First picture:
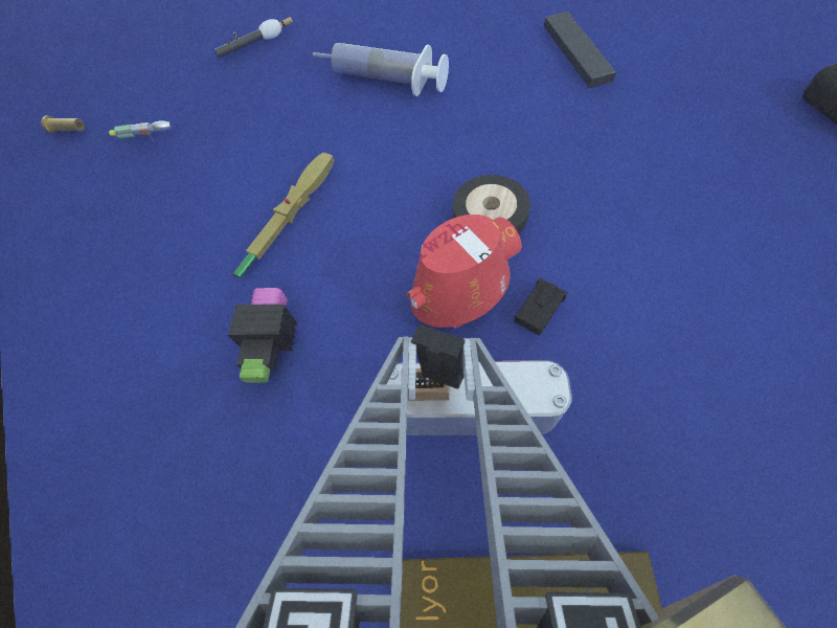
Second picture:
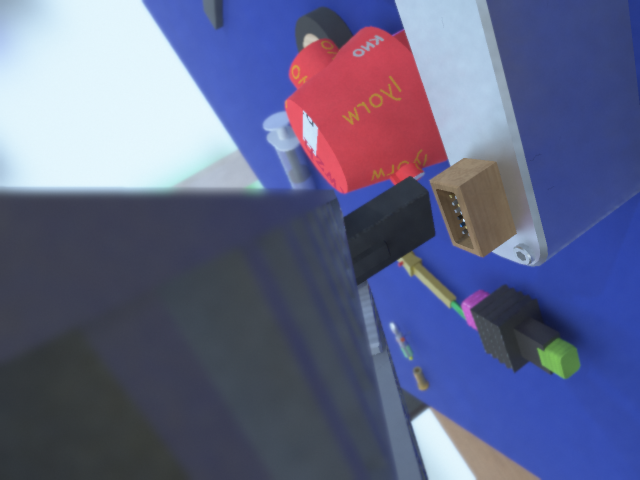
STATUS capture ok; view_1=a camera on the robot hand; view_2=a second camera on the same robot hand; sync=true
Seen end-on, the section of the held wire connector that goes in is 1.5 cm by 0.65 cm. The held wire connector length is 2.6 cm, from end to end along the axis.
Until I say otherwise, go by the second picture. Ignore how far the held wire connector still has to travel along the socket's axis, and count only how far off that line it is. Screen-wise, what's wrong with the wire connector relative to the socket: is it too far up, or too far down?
It's too far up on the screen.
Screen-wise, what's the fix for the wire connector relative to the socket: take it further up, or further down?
Take it further down on the screen.
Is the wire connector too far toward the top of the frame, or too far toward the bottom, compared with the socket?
Too far toward the top
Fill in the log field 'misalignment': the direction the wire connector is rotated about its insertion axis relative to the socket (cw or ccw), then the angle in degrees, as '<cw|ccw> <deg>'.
cw 24
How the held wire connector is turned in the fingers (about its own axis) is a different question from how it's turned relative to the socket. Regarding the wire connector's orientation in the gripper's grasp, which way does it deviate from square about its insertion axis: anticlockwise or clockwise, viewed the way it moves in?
Clockwise
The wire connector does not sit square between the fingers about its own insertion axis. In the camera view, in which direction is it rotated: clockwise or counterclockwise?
Clockwise
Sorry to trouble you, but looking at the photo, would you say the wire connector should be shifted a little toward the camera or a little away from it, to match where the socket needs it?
away
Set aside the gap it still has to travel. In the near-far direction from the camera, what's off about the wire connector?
It's too near the camera.
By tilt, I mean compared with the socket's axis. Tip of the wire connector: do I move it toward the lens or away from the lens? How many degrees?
Away from the lens, 7°
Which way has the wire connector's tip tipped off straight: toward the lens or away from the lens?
Toward the lens, by 7°.
